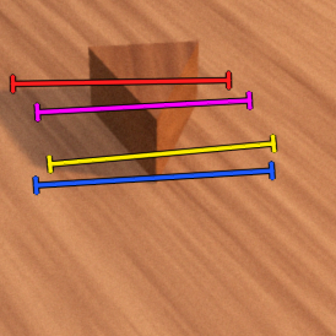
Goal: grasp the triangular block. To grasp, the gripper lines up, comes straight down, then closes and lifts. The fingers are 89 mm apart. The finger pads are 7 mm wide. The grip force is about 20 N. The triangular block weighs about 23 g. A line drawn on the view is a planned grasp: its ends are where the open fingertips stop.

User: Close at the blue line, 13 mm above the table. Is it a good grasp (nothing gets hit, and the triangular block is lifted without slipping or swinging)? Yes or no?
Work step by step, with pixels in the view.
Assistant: Open fingertips: (36, 185) and (271, 170)
Way in: clear.
Between the pads: nothing. They close 7 mm to the side of it.
Answer: No
